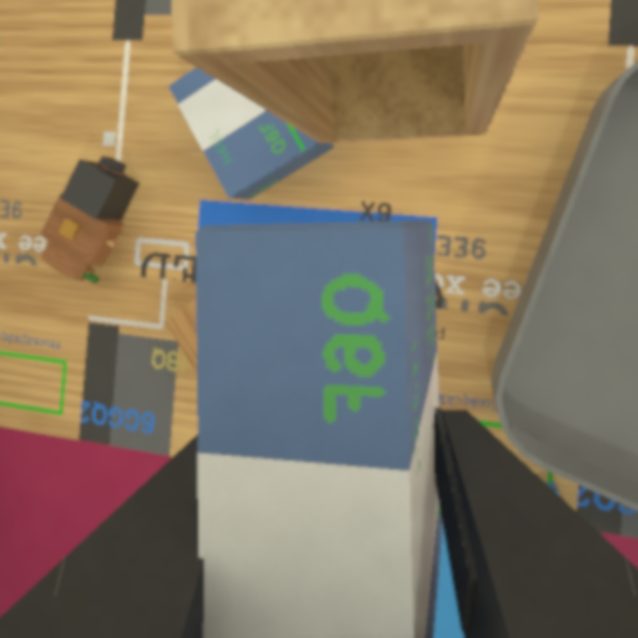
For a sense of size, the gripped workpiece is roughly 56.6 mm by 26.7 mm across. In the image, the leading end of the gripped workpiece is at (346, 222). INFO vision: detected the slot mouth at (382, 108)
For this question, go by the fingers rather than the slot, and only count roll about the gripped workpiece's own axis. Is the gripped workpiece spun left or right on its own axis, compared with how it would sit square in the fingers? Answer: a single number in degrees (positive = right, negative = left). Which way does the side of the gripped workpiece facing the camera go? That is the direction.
-13.1
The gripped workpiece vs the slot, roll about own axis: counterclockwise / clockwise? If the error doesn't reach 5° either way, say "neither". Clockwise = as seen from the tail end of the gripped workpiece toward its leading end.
neither
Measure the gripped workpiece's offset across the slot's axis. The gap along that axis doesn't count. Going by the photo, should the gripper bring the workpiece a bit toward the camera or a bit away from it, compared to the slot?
A bit toward the camera, 2.2 mm.
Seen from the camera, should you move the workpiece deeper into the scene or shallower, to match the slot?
Shallower
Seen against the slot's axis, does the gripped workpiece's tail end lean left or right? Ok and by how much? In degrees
0.0°
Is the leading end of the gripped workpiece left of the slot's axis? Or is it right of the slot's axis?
Left
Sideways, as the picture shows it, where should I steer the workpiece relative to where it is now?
Further right
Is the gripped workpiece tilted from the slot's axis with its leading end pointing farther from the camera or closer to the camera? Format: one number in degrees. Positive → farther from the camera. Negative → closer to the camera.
0.0
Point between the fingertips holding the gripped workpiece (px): (345, 431)
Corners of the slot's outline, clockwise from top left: (229, 64), (485, 42), (465, 132), (333, 139)
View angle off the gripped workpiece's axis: 89.9°
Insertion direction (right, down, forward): [-0.02, -1.00, 0.04]
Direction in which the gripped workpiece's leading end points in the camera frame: [-0.02, -1.00, 0.04]
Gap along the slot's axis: 19.4 mm
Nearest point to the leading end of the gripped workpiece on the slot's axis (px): (385, 221)
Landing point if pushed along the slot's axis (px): (344, 112)
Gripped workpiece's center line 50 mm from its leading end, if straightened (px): (352, 514)
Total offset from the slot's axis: 7.0 mm
